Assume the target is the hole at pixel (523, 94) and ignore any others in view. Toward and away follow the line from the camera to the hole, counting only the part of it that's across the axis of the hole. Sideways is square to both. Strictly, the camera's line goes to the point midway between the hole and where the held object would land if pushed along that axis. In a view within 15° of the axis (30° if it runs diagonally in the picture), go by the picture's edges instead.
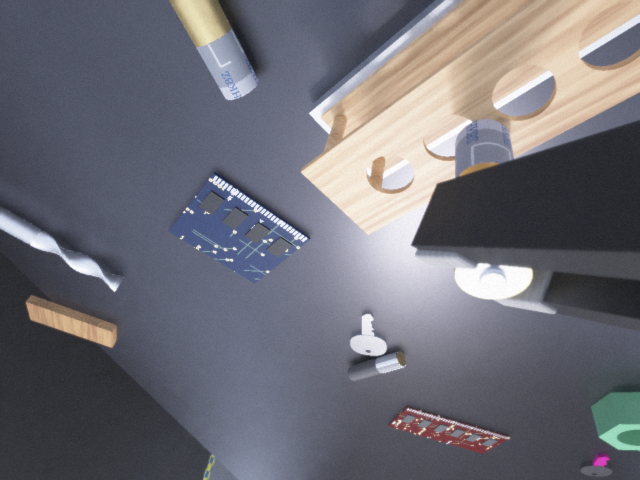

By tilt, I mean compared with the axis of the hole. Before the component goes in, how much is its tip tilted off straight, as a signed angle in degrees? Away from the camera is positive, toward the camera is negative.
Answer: +2.2°
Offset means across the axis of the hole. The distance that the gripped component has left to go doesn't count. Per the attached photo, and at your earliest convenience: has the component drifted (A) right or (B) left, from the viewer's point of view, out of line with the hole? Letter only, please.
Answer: B
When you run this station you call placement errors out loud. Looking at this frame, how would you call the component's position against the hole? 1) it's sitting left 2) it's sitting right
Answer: 1
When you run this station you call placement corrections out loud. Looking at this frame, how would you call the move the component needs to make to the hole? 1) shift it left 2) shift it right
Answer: 2
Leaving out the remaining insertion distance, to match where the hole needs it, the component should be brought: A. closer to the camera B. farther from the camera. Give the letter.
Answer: A
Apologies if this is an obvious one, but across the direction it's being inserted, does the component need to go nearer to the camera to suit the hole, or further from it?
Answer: nearer
